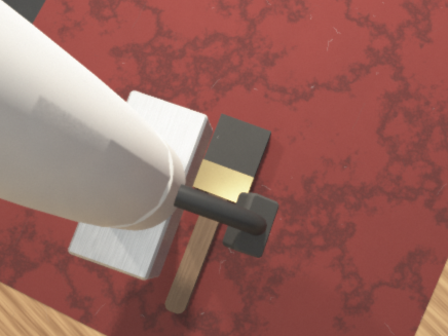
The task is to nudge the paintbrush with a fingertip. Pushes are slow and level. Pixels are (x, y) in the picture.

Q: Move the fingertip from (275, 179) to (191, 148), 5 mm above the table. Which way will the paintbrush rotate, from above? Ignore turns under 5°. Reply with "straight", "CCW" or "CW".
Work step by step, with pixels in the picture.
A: In the picture, it goes mostly left.
The center of mass is at (218, 195).
The push's line passes above the center of mass.
Pushing left, above the center of mass, turns it counterclockwise.
Answer: CCW
